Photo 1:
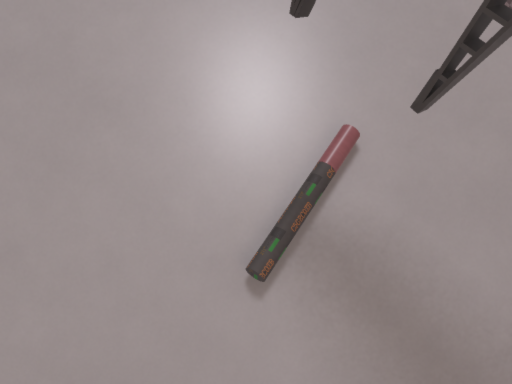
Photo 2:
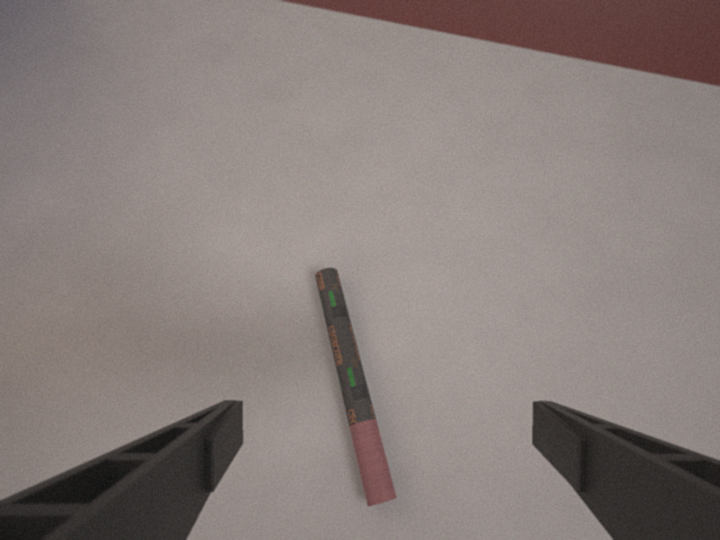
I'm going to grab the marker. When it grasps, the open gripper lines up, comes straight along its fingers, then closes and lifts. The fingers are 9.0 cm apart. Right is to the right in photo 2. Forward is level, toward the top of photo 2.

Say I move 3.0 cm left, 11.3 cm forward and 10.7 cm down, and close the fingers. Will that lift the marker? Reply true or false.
true

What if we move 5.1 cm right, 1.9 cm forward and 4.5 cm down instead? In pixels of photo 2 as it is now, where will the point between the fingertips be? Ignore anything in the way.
[494, 388]

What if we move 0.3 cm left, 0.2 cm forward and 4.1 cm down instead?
[372, 431]
